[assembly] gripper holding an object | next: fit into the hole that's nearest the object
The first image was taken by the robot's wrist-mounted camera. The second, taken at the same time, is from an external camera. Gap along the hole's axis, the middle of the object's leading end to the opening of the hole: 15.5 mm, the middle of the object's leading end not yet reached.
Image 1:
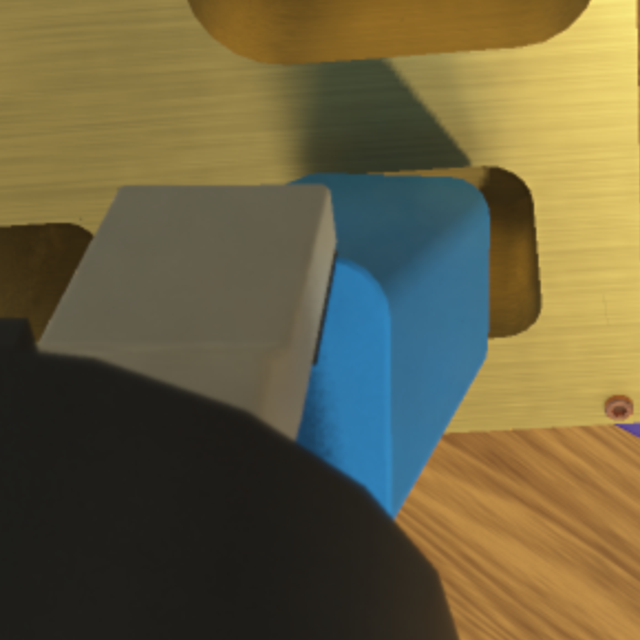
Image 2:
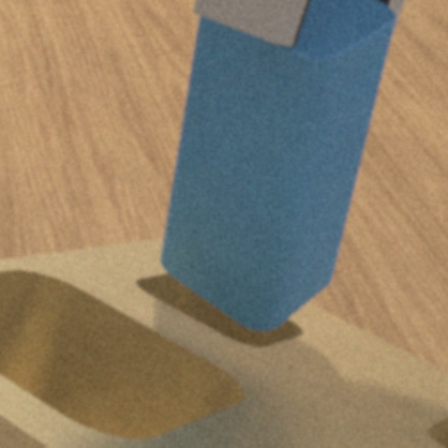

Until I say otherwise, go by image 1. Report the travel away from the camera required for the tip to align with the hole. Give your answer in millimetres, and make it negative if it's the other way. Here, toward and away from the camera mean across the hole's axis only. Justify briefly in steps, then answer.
Image 1: tip at (387, 278), hole at (433, 260)
Image 2: tip at (245, 268), hole at (219, 306)
Let g be the gap along the axis, d the offset away from image 1's camera, and s the offset to the right in image 1
s ≈ -8.3 mm
In image 1 it looks 4.1 mm out along the axis: 0.59 g + 0.81 d + 0.02 s = 4.1
In image 2 it looks 12.2 mm out along the axis: 0.96 g + 0.23 d + 0.16 s = 12.2
Solving: g = 15.5 mm, d = -6.1 mm
Answer: 6.1
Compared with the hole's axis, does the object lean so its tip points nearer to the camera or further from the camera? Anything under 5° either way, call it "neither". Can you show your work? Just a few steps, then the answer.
Tip at (387, 278)
30 mm back along its center line: (347, 312)
If it were straight, that would be at (372, 386)
The difference has a component of 57.9 px nearer to the camera
At about 4.66 px/mm, that's 57.9 / 4.66 = 12.4 mm
Its rear end leans asin(12.4 / 30) = 24° that way, so its tip points further from the camera
Answer: further
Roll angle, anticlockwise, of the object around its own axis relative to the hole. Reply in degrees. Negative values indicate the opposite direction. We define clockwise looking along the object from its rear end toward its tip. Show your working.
Across its tip, its midline runs from (386, 177) to (387, 375)
Matched to the hole, that would run from (379, 177) to (394, 375)
So it's rolled about 4° clockwise
Answer: -4
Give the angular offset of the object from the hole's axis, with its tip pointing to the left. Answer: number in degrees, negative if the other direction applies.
-10
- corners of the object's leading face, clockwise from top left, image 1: (286, 174), (487, 180), (485, 379), (292, 370)
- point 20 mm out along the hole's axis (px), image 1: (427, 323)
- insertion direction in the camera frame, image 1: [0.01, -0.65, 0.76]
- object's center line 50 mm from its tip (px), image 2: (275, 121)
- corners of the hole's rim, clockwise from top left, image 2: (124, 281), (191, 268), (312, 331), (252, 351)
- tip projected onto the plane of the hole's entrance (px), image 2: (228, 320)
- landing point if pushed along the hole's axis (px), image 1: (393, 230)
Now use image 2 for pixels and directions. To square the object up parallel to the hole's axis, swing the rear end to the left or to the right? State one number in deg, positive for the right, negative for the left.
5
